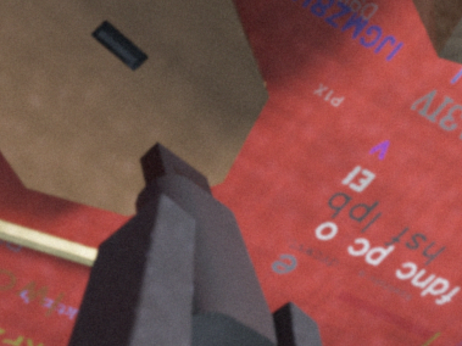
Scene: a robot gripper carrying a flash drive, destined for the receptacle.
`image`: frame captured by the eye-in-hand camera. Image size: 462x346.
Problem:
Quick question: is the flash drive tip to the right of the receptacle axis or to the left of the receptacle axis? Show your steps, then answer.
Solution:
Tip at (173, 168), receptacle at (120, 46)
Gap along the axis ≈ 40.8 mm
Pushed straight in, it lands at (167, 57)
Its miss has a component of 47.6 px to the right
Scale that way ≈ 4.75 px/mm
Offset = 47.6 / 4.75 = 10.0 mm
Answer: Right
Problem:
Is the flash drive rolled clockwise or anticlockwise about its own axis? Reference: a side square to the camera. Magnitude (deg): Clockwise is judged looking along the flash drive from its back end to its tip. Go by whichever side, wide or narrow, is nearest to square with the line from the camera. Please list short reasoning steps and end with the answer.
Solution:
Across its tip, its midline runs from (164, 176) to (183, 159)
Square to the camera, that would run from (160, 171) to (186, 164)
So it's rolled about 33° anticlockwise
Answer: Anticlockwise, 33 degrees
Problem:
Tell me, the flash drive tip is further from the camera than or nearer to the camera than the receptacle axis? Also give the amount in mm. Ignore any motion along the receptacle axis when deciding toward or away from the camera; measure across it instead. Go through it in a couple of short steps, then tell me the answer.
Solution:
Tip at (173, 168), receptacle at (120, 46)
Gap along the axis ≈ 40.8 mm
Pushed straight in, it lands at (167, 57)
Its miss has a component of 10.2 px further from the camera
Scale that way ≈ 4.3 px/mm
Offset = 10.2 / 4.3 = 2.4 mm
Answer: Further, 2.4 mm
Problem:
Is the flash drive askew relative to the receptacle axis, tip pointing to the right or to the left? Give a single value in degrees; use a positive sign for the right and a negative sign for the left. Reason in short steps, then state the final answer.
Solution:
Tip at (173, 168)
30 mm back along its center line: (210, 295)
If it were straight, that would be at (180, 298)
The difference has a component of 29.4 px to the right
At about 7.45 px/mm, that's 29.4 / 7.45 = 3.9 mm
Its back end leans asin(3.9 / 30) = 7° that way, so its tip points to the left
Answer: -7
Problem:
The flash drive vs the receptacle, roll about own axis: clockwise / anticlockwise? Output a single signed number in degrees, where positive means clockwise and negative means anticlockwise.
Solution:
0
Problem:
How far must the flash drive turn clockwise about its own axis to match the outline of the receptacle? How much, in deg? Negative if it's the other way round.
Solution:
0
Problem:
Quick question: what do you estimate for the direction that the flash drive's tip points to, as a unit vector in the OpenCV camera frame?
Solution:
[-0.20, -0.58, 0.79]
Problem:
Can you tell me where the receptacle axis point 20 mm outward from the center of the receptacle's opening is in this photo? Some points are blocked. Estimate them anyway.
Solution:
(117, 93)
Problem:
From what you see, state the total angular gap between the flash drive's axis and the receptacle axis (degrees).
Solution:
8 degrees
